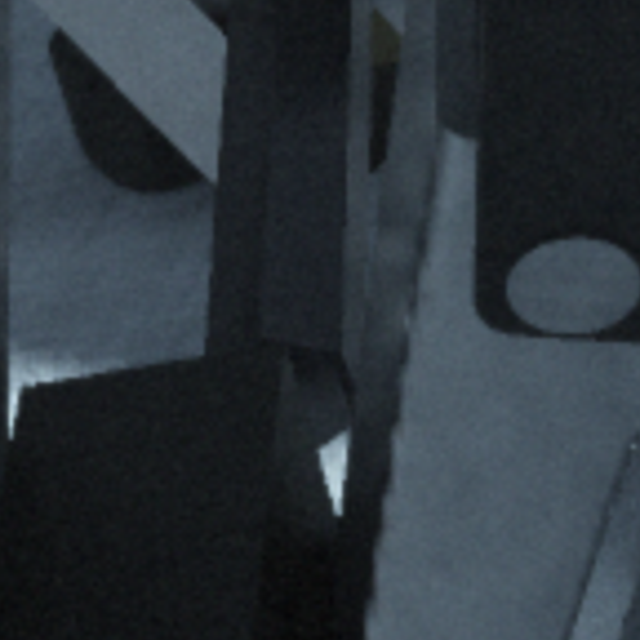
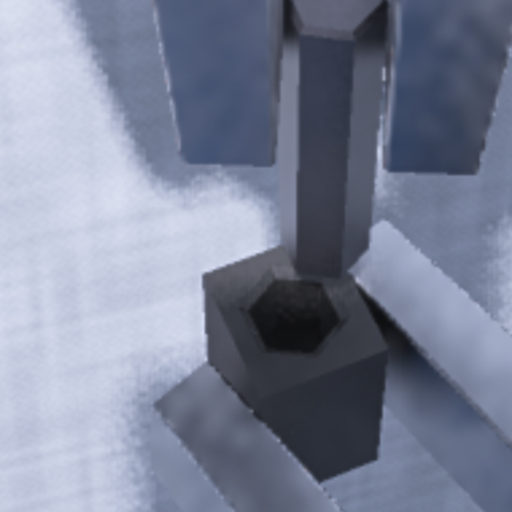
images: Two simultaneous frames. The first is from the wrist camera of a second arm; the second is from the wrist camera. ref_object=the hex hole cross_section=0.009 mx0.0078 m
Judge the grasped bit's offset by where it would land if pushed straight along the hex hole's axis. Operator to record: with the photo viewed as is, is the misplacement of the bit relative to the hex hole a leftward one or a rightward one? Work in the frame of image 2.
Rightward
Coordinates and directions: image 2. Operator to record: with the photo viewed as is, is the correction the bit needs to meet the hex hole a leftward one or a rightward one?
Leftward
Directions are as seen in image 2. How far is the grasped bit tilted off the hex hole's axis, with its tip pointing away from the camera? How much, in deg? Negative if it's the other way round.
+3
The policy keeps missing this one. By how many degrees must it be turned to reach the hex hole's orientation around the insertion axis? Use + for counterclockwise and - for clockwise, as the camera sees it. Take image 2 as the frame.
3°
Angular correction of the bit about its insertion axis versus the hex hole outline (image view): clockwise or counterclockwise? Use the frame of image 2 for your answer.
counterclockwise
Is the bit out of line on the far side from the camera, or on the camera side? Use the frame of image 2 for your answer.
On the far side from the camera, 3.2 mm.
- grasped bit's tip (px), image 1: (283, 406)
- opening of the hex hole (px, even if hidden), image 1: (190, 480)
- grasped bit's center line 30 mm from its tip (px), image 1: (298, 58)
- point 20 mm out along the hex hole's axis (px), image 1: (223, 239)
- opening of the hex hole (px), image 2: (294, 310)
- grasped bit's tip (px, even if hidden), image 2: (324, 243)
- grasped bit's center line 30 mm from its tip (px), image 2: (331, 64)
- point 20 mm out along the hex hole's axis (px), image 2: (296, 195)
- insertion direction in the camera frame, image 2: [-0.01, 0.59, 0.81]
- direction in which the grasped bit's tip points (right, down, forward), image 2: [-0.01, 0.54, 0.84]
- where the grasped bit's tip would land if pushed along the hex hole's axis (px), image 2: (322, 282)
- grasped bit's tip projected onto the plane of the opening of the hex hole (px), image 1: (274, 496)
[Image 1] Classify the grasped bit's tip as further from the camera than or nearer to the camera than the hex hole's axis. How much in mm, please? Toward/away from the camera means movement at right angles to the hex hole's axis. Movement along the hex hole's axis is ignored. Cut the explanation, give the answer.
further, 0.4 mm
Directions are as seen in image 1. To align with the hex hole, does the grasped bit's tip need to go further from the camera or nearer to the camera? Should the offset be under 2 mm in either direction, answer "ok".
ok
